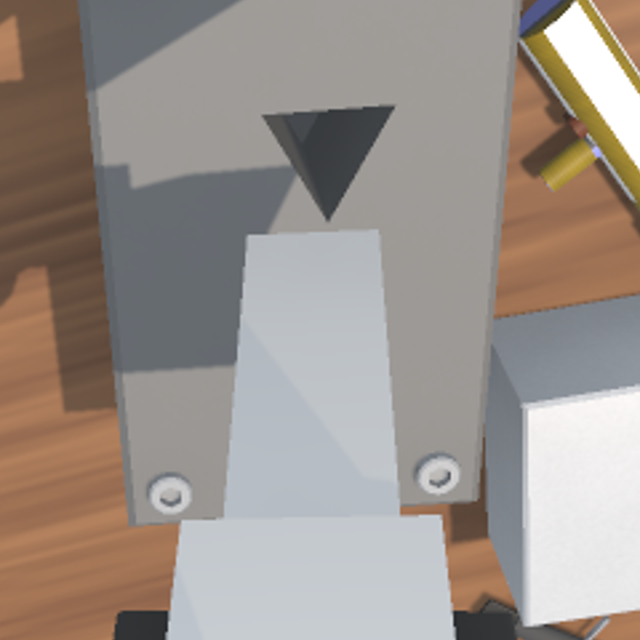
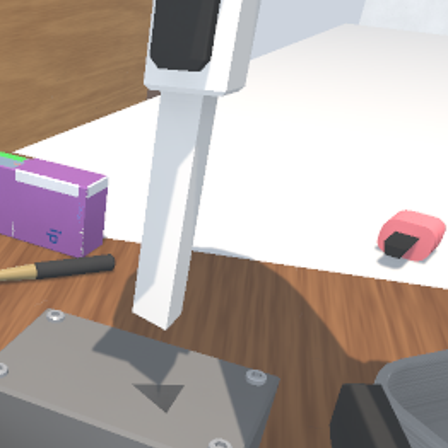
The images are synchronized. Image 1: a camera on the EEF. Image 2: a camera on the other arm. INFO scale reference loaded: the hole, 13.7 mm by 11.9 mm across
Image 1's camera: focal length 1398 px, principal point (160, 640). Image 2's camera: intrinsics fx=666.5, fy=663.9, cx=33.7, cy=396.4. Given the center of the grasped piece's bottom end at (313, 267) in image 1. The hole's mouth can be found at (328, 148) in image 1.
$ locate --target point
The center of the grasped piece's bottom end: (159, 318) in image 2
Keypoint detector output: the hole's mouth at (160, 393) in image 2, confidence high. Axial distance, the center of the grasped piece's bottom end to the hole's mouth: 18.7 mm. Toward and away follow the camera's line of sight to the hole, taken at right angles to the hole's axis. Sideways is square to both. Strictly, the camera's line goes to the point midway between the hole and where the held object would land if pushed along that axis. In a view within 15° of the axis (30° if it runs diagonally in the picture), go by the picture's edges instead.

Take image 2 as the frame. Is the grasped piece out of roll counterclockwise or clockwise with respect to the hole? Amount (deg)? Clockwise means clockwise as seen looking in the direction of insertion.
Counterclockwise, 1°
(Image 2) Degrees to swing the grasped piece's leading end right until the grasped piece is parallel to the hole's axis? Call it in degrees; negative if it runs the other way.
-1
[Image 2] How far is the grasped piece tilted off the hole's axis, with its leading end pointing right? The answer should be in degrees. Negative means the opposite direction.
+1
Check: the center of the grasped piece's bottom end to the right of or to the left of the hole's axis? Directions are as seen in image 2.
Left
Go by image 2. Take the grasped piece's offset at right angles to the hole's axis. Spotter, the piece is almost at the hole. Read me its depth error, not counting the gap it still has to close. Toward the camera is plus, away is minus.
-5 mm
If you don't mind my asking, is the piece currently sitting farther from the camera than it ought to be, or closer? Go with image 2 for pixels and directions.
farther
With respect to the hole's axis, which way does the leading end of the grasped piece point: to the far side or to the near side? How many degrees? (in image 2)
Near side, 7°
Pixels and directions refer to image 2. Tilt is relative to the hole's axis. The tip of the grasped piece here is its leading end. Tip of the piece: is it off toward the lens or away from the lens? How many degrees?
Toward the lens, 7°
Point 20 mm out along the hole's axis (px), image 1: (356, 223)
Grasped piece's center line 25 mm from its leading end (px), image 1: (312, 408)
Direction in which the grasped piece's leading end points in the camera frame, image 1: [0.08, -0.66, 0.75]
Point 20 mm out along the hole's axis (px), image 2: (173, 325)
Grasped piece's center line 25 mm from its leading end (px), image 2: (175, 214)
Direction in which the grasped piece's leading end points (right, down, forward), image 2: [-0.05, 0.86, 0.50]
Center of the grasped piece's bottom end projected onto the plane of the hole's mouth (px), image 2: (149, 380)
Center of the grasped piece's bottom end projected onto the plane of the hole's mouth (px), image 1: (292, 195)
